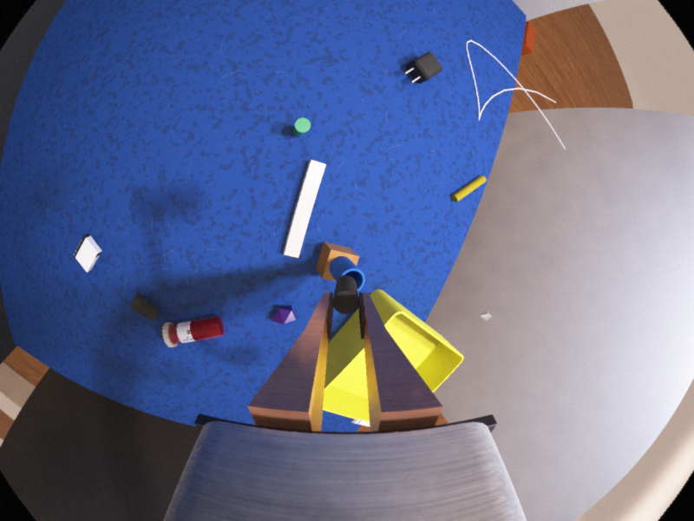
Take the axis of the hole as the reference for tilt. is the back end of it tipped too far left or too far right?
left

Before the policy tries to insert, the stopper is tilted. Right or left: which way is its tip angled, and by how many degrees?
Right, 17 degrees

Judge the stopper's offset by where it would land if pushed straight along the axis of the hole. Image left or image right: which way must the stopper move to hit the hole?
Image right

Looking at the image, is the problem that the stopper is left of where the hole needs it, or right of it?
It's left of it.

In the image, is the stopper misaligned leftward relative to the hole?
Yes
